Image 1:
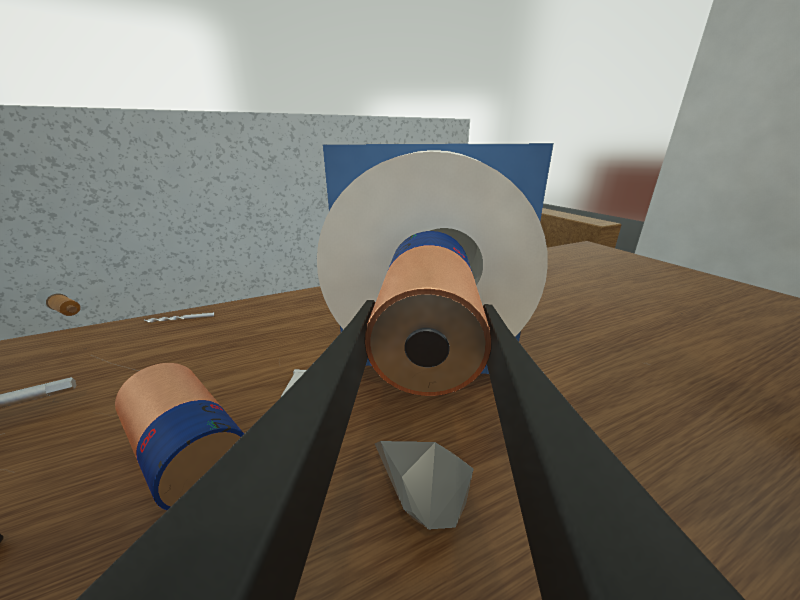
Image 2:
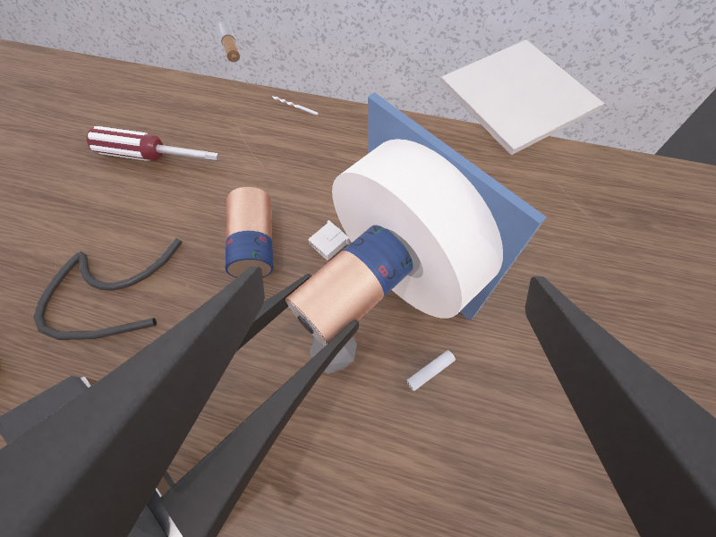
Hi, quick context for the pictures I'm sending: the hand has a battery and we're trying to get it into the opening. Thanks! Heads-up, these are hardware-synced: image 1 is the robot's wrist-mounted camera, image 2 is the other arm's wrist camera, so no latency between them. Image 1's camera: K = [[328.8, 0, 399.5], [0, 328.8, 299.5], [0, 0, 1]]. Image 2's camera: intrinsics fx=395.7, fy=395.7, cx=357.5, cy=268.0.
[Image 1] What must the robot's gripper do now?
Move the battery 5.7 mm right and 0.8 mm to the near side. Then push it straight in.
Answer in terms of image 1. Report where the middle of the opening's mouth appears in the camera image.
(443, 266)
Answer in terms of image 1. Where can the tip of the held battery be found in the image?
(429, 269)
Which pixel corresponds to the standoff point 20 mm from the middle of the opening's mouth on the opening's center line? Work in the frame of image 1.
(443, 284)
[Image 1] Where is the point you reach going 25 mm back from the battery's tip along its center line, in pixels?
(428, 292)
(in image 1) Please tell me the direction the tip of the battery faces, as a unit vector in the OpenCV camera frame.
[0.09, -0.42, 0.90]
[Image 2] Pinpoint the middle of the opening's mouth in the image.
(400, 253)
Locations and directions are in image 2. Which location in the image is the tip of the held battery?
(390, 249)
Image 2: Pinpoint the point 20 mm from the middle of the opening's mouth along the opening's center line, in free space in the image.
(373, 276)
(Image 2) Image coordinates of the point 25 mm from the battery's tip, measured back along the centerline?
(358, 278)
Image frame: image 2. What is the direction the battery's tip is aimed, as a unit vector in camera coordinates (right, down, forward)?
[0.72, -0.63, 0.30]
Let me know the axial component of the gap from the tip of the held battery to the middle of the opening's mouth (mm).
1.3
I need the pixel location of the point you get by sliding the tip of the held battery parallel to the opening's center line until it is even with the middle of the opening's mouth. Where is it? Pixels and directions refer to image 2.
(392, 247)
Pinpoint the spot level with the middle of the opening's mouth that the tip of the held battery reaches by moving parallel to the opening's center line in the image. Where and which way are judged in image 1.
(429, 268)
